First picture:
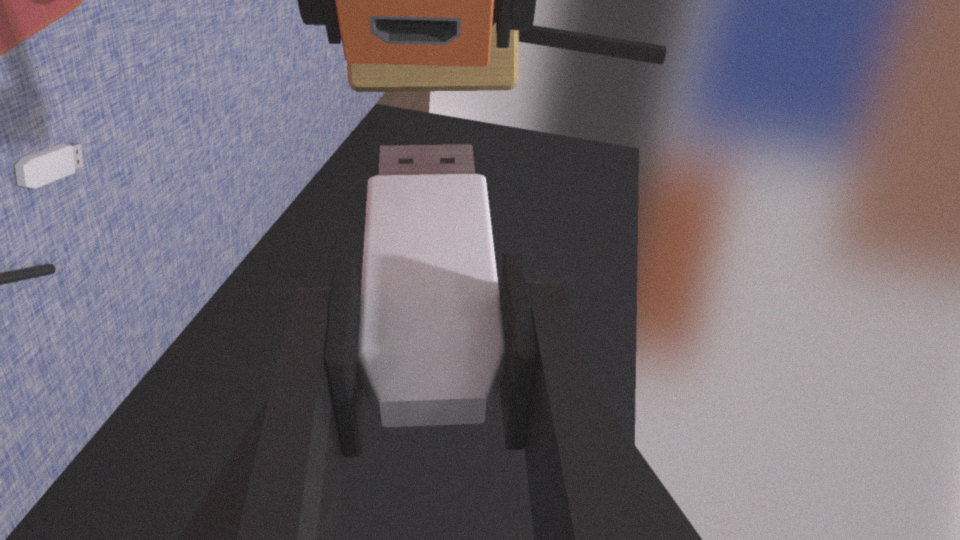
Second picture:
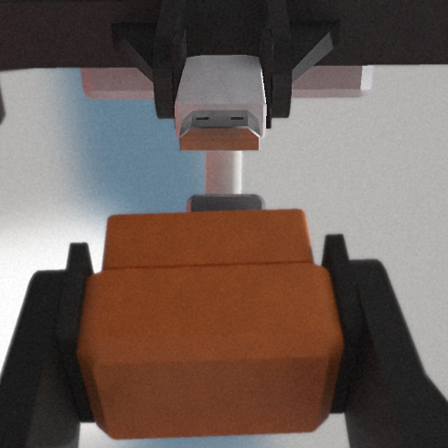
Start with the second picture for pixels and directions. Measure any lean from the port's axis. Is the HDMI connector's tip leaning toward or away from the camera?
It's leaning toward the camera.

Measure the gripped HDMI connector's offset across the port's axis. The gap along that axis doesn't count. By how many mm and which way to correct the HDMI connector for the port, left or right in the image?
2.7 mm left

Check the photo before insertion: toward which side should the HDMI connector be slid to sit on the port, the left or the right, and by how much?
The left, 2.7 mm

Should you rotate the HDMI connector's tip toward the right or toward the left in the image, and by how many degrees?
Toward the right, 3°
